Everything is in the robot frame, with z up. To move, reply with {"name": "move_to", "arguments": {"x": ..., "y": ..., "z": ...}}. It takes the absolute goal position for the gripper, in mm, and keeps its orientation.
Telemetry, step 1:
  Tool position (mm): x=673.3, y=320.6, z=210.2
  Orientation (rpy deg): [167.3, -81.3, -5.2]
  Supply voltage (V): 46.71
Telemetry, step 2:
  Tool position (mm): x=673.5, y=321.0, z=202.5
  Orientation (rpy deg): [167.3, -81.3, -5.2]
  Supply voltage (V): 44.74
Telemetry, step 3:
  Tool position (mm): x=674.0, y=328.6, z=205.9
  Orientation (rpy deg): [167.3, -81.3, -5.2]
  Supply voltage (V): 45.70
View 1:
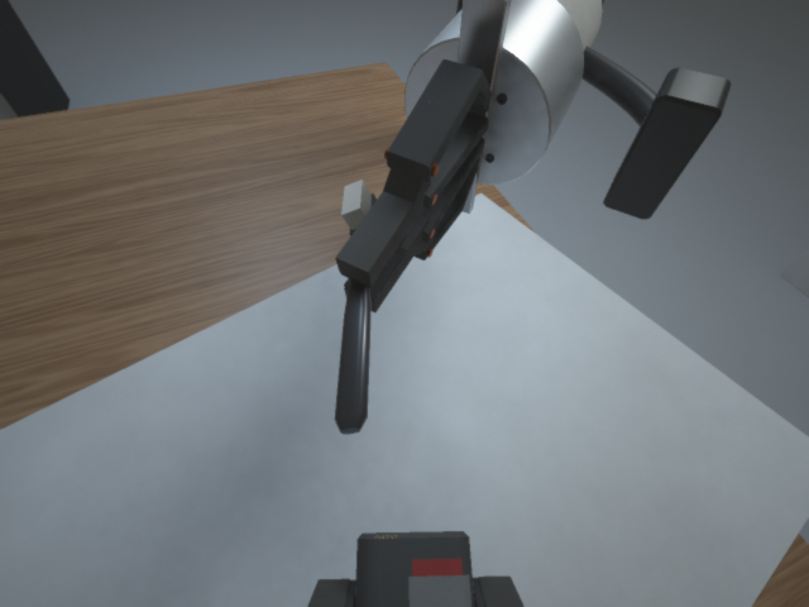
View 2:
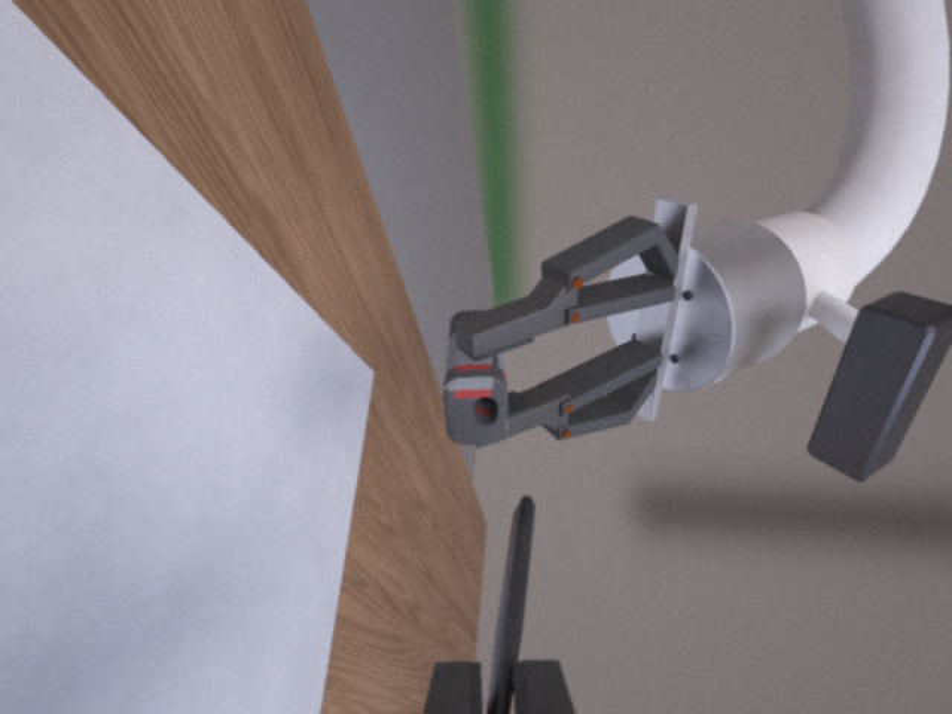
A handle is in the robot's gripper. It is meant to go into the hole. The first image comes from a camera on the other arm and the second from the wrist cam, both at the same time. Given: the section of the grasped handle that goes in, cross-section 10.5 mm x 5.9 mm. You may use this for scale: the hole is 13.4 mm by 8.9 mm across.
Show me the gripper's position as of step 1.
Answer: x=673.3, y=320.6, z=210.2
